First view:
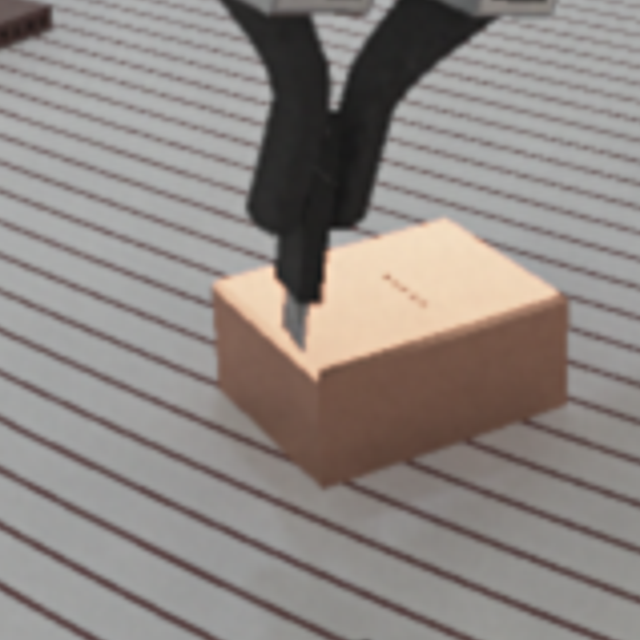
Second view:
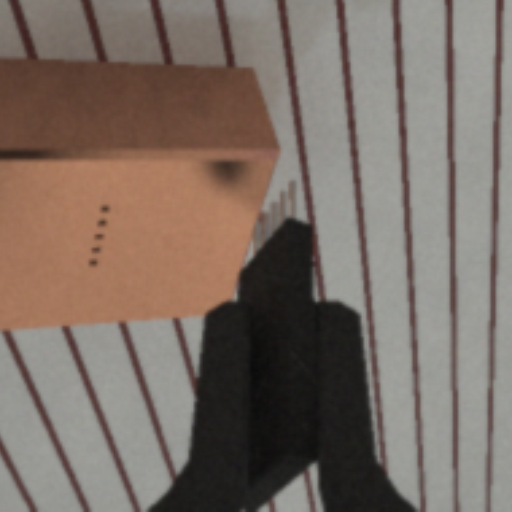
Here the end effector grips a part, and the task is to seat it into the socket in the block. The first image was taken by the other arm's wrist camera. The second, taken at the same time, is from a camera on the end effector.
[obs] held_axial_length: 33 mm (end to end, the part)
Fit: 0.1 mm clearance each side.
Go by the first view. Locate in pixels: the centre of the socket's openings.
(405, 289)
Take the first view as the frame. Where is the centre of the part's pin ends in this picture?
(292, 339)
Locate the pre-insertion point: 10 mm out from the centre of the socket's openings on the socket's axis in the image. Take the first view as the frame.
(403, 228)
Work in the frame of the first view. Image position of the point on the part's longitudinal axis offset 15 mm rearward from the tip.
(303, 233)
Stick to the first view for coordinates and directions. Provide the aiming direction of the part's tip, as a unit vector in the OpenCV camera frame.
[-0.11, 0.99, 0.07]
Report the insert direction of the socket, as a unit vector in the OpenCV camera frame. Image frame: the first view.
[0.01, 0.95, 0.30]
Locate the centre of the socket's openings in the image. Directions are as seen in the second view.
(99, 237)
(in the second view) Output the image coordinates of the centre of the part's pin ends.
(274, 203)
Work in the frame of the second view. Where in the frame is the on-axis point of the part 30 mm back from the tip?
(272, 452)
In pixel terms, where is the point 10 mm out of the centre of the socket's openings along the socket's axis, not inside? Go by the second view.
(102, 304)
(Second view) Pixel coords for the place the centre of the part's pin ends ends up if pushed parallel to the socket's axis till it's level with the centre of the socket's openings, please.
(271, 191)
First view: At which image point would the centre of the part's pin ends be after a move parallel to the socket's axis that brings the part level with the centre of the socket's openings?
(293, 353)
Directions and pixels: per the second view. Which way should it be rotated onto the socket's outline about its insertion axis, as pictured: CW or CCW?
CCW
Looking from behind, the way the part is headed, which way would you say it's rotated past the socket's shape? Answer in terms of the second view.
Clockwise.
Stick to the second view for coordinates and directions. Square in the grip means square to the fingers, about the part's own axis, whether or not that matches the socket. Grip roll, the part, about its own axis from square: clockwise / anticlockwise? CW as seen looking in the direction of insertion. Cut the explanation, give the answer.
Clockwise
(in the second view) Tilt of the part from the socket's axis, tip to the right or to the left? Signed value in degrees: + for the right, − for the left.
15
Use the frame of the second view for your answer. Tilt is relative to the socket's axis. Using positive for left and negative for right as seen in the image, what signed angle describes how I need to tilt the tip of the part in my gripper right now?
15°
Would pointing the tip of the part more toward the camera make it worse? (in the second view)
Yes
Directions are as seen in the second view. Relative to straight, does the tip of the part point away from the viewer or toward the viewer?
toward
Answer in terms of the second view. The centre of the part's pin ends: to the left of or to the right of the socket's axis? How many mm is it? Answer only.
Right, 24 mm
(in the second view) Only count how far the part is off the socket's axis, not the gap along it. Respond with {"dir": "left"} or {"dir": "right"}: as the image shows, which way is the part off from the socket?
{"dir": "right"}
